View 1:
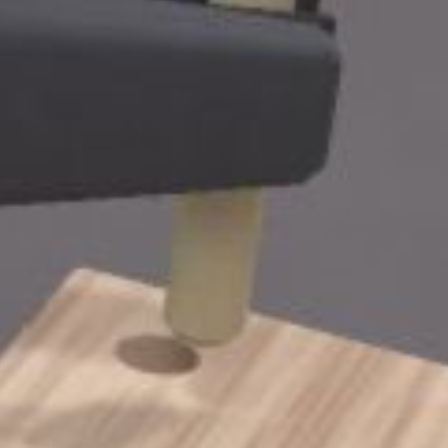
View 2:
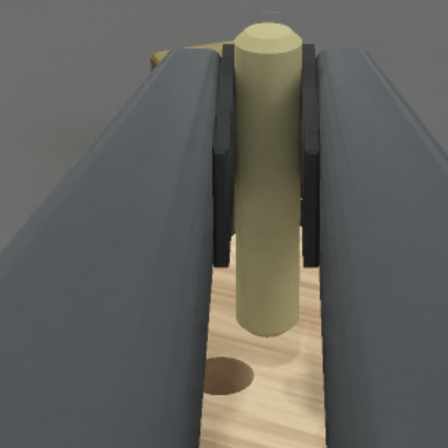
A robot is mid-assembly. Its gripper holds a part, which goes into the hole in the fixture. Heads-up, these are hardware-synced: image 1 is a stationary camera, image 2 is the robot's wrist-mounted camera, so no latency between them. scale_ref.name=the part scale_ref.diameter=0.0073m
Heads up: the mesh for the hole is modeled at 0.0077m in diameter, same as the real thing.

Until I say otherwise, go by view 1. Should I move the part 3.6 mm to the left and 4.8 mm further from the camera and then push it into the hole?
Yes. It's already straight, so go ahead.
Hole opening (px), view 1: (157, 355)
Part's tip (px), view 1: (201, 334)
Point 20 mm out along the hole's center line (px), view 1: (187, 149)
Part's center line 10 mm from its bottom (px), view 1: (217, 230)
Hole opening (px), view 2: (220, 375)
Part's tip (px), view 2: (267, 325)
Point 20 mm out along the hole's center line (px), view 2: (218, 221)
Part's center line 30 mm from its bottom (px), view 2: (268, 87)
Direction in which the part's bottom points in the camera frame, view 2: [0.00, 0.93, 0.36]
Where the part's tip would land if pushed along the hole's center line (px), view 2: (267, 362)
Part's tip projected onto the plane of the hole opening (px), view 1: (193, 385)
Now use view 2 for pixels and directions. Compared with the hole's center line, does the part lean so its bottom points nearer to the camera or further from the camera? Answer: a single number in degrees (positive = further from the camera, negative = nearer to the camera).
0
